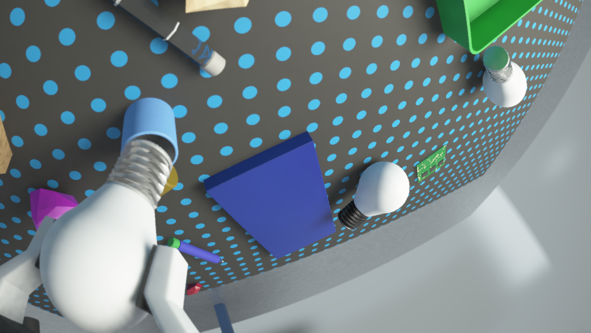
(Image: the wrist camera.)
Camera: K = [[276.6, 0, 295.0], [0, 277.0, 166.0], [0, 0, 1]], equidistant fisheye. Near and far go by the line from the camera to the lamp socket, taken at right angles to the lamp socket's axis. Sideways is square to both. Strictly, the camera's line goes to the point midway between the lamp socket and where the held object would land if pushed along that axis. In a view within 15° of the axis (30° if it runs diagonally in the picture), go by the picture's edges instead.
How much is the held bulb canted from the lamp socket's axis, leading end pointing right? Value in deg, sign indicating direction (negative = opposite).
+25
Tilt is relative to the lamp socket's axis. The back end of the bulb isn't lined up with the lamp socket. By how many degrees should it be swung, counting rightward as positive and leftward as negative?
+25°
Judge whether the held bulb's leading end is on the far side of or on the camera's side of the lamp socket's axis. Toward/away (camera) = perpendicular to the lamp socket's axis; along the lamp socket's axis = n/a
camera's side
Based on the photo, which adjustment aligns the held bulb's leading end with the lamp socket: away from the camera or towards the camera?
away
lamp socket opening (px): [149, 155]
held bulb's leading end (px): [148, 157]
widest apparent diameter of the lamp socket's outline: 53 px
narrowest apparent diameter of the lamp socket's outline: 39 px
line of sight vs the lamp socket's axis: 44°
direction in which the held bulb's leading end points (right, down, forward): [0.06, -0.75, 0.66]
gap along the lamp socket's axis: 6.3 mm
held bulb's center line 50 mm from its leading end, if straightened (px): [157, 255]
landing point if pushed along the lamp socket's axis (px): [148, 148]
